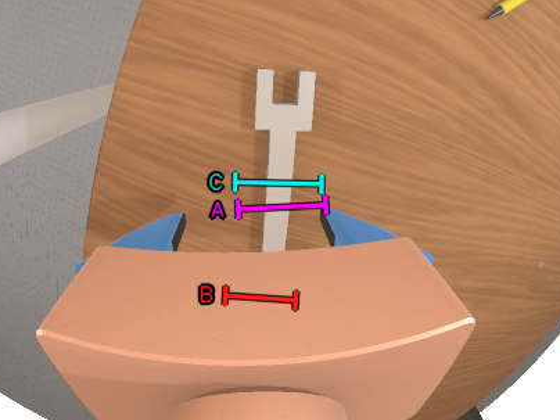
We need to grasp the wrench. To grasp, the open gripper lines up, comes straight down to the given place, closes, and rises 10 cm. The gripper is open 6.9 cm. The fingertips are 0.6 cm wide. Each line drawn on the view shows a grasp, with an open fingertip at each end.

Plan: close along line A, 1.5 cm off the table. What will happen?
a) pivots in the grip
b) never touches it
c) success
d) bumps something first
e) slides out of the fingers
b
